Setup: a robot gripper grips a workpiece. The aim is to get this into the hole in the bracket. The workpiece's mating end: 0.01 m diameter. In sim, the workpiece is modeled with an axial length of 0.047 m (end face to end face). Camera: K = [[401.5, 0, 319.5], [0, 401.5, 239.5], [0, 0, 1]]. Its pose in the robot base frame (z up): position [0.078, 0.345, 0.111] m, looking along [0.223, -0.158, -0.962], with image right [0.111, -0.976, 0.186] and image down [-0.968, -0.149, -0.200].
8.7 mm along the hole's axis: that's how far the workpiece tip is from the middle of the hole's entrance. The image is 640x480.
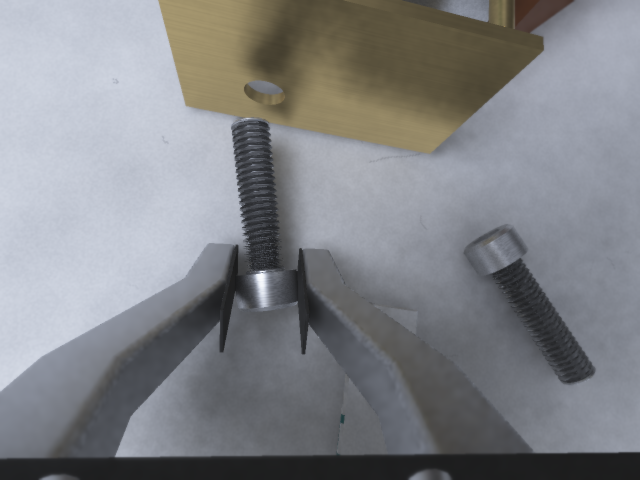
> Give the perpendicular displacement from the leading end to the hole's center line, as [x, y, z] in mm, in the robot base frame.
[0.0, -2.3, 1.0]
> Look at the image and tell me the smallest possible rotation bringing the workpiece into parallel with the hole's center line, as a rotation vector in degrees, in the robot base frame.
[0, 8, -14]
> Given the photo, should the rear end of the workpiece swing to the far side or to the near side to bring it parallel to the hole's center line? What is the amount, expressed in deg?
8 degrees to the near side
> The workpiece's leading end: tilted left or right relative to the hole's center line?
Left
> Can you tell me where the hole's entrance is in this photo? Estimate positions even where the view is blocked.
[264, 93]
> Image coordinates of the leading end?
[250, 123]
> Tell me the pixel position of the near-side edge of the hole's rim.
[266, 81]
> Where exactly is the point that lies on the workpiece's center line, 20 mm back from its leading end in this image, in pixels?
[258, 201]
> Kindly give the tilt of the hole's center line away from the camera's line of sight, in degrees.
58
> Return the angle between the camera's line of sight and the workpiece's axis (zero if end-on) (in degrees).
71
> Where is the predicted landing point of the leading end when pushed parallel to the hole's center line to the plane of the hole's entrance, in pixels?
[255, 93]
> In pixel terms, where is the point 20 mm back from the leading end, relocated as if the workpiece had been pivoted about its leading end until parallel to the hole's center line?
[237, 198]
